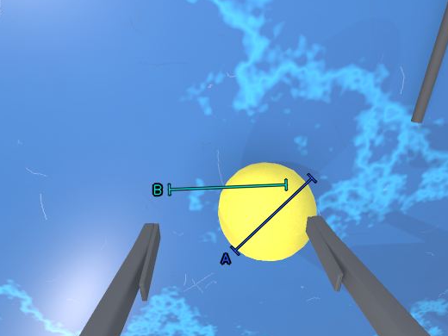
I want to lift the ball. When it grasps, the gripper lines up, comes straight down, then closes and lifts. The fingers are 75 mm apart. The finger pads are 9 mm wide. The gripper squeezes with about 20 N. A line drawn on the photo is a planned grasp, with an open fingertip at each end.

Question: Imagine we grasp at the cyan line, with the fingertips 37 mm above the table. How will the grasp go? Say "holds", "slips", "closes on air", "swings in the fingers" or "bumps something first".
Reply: bumps something first
